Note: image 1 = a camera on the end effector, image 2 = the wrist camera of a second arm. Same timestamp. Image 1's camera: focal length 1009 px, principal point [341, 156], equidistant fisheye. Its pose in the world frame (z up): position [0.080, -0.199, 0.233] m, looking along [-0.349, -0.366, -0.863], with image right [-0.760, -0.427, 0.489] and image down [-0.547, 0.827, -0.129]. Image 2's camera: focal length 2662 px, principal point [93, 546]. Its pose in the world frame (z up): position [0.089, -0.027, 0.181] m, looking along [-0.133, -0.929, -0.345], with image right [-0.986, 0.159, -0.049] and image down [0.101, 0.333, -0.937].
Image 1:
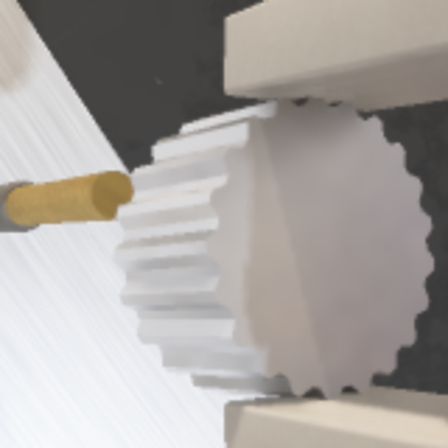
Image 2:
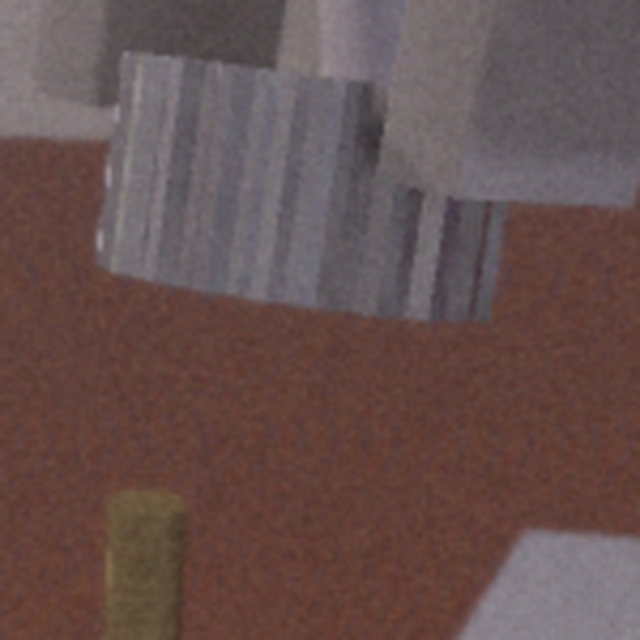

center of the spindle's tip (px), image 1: [114, 195]
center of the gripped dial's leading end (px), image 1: [232, 254]
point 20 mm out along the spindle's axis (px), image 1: [179, 187]
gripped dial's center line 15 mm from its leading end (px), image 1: [321, 246]
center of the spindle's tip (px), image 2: [149, 502]
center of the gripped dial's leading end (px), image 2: [292, 290]
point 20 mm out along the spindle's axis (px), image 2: [161, 261]
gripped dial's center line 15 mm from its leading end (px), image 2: [320, 99]
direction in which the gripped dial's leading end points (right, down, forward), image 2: [-0.13, 0.98, 0.17]
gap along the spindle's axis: 18.3 mm
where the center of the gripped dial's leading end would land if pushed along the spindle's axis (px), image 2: [277, 510]
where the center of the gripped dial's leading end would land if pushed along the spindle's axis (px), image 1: [166, 253]
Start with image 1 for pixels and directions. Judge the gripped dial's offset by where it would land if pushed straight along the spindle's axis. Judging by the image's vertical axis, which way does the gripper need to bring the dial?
Up
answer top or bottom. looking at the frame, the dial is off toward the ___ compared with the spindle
bottom
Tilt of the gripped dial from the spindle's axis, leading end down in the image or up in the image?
down
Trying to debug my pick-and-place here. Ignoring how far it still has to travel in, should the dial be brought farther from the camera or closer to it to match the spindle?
Closer
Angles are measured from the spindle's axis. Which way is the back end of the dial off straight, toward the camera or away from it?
Away from the camera, by 10°.
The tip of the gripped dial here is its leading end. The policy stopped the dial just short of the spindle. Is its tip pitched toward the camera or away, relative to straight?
Its tip is pitched toward the camera.
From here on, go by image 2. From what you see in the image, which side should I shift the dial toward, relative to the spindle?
The left
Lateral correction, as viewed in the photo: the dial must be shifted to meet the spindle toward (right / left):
Left
